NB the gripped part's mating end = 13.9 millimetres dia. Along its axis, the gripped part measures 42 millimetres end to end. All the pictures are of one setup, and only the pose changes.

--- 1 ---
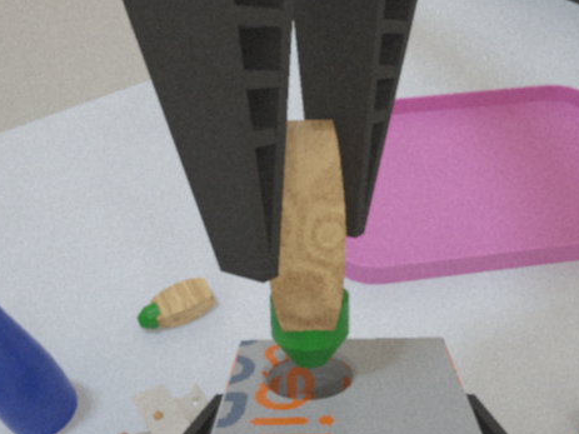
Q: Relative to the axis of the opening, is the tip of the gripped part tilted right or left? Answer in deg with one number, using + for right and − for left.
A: 0.0
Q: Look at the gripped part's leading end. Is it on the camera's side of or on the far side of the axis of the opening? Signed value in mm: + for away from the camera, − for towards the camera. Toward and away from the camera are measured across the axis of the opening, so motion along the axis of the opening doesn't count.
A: 0
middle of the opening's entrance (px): (309, 372)
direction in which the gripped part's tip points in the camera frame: [0.00, 0.97, 0.25]
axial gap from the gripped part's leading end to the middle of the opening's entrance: 3 mm

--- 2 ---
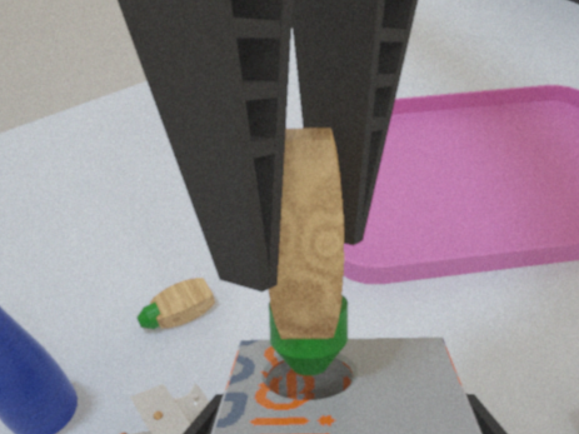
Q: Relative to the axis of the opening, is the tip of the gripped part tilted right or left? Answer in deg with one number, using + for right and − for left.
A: 0.0
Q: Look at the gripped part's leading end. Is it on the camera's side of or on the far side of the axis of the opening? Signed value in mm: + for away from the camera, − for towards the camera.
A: 0
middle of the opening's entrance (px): (309, 372)
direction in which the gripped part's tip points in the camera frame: [0.00, 0.97, 0.25]
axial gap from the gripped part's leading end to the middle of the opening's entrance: 1 mm
